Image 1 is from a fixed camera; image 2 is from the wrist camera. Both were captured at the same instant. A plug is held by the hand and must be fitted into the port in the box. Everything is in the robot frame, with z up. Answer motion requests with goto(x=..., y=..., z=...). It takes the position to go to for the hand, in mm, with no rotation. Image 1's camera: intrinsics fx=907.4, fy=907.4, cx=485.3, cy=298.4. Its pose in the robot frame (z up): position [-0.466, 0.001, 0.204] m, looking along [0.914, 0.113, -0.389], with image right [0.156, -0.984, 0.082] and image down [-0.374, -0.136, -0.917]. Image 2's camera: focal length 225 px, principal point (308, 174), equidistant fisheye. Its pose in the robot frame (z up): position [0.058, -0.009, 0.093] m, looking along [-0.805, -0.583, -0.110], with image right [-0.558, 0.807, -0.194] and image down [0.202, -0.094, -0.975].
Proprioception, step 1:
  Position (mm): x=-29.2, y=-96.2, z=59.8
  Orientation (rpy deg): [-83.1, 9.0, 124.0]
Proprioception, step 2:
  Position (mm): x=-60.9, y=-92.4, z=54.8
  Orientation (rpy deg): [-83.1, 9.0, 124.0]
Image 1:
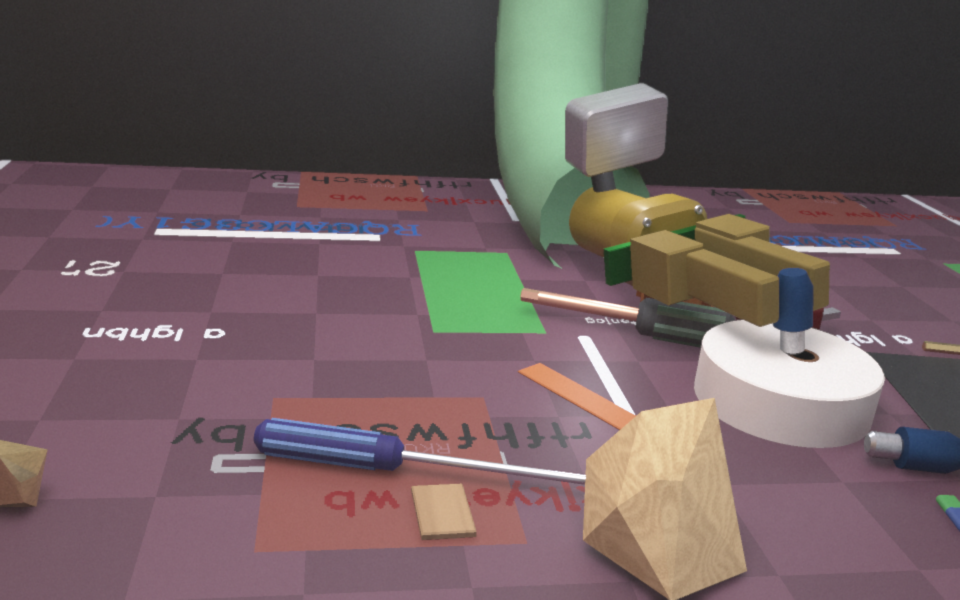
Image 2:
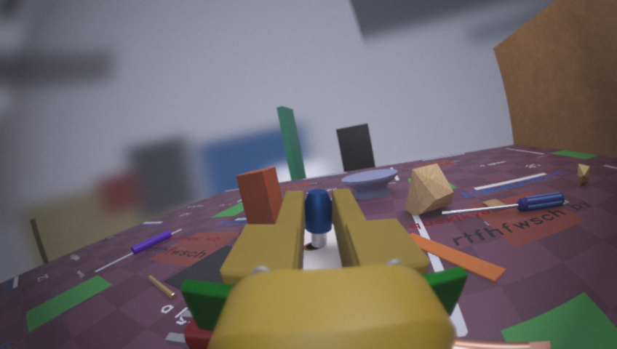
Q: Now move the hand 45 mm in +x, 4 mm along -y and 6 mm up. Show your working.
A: Now at x=-60.9, y=-92.4, z=54.8
Move by x=45.0, y=-4.0, z=6.0
x: -60.9 + 45.0 = -15.9
y: -92.4 - 4.0 = -96.4
z: 54.8 + 6.0 = 60.8
Final answer: goto(x=-15.9, y=-96.4, z=60.8)
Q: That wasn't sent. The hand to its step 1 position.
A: goto(x=-29.2, y=-96.2, z=59.8)
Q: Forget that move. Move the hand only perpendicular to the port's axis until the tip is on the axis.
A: goto(x=-60.9, y=-97.4, z=54.8)
